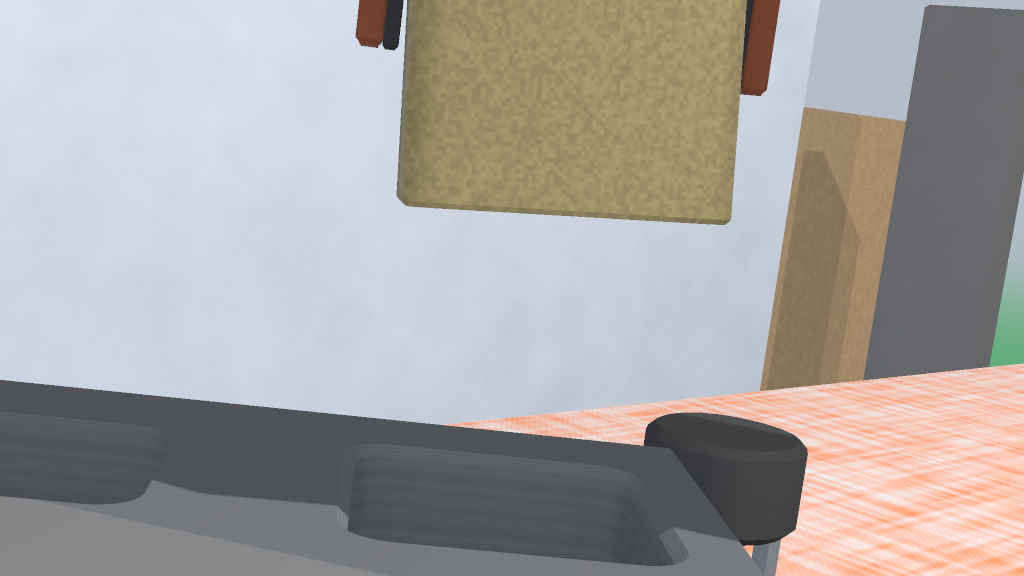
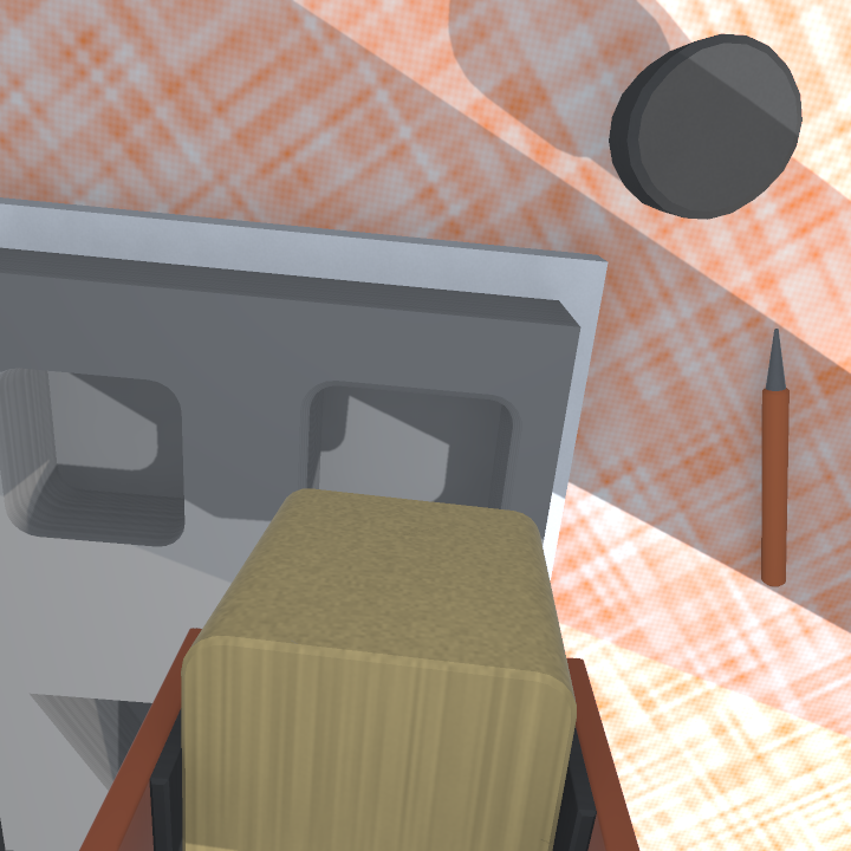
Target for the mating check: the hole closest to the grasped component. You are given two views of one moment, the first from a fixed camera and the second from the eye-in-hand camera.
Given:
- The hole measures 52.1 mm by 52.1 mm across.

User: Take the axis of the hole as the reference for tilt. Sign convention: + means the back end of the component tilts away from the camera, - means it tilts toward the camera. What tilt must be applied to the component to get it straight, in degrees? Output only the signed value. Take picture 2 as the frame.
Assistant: +4
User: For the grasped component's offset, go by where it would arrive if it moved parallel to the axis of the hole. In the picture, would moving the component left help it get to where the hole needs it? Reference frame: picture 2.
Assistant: Yes
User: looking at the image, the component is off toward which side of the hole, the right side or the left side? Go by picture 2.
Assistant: the right side
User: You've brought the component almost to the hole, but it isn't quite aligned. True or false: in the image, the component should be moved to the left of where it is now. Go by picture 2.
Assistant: True
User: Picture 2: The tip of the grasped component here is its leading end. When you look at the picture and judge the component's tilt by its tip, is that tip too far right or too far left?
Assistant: The tip is too far right.
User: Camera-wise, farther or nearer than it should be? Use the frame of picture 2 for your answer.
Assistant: Farther
